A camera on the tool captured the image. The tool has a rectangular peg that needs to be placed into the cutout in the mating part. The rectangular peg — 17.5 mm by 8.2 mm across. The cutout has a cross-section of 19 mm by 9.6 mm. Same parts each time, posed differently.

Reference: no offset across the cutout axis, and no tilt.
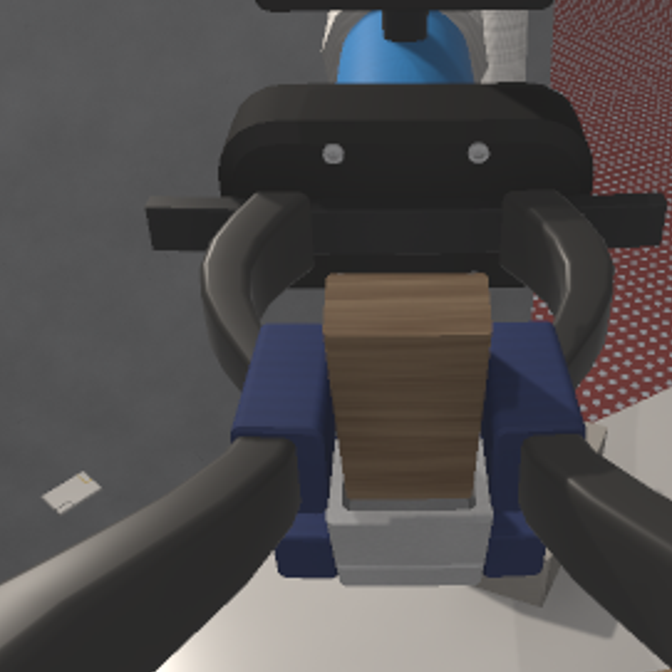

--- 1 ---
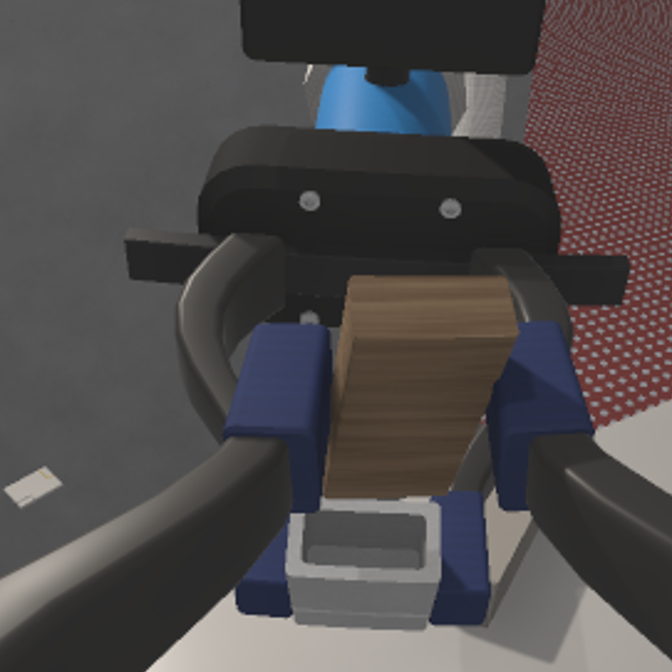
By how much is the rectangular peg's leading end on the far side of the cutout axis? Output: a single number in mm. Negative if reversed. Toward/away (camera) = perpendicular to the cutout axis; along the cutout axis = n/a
4.1
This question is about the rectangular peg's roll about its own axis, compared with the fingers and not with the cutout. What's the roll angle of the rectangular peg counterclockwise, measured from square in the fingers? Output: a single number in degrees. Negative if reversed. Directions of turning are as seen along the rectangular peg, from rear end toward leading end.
6
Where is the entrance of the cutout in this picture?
(364, 539)

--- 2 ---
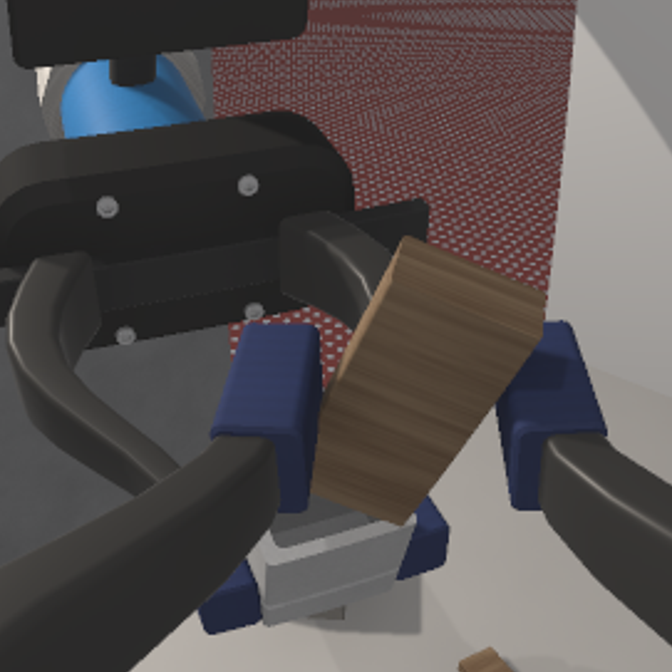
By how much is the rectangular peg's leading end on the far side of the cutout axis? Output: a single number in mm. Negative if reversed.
-0.9
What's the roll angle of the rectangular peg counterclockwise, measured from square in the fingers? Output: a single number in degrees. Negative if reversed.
-11
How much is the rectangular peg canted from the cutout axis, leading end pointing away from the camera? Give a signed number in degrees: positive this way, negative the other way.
-7
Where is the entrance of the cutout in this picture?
(327, 505)
